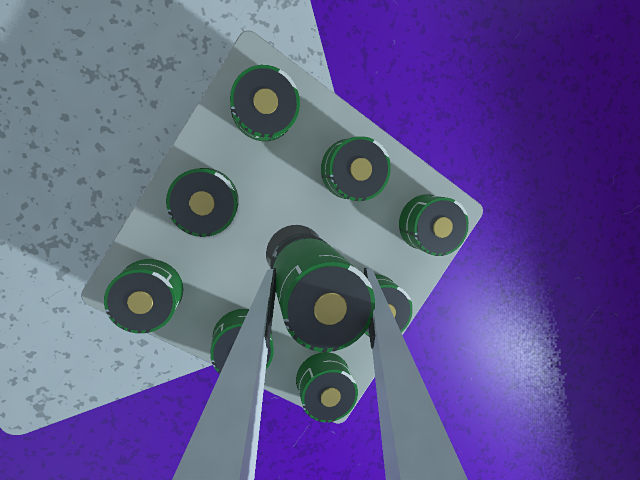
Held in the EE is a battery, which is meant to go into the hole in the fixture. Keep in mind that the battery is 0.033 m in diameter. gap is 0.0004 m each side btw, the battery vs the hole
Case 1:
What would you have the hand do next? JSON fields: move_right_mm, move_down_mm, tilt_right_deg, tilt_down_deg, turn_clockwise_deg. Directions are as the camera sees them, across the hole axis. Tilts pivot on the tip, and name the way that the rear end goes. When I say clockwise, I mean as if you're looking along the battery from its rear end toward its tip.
{"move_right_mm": -0.1, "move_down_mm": 0.0, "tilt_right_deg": 0, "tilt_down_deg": 0, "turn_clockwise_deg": 0}
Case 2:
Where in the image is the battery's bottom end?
[303, 265]
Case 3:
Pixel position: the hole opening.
[295, 253]
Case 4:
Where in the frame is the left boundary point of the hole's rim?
[266, 255]
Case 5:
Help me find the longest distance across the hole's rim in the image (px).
59
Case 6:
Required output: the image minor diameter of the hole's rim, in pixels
57
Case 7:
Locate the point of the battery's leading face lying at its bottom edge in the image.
[303, 297]
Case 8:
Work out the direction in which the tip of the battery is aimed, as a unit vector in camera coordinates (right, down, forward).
[-0.20, -0.18, 0.96]
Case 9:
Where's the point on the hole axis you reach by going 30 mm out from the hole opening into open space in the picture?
[303, 266]
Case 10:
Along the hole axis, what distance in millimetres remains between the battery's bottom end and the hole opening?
Hard to tell from nearly end-on: probably 8 to 30 mm. A side view would help.
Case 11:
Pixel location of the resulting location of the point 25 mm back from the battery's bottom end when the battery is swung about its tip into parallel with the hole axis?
[312, 279]
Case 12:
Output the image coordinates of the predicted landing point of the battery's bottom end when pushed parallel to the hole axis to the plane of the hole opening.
[295, 253]
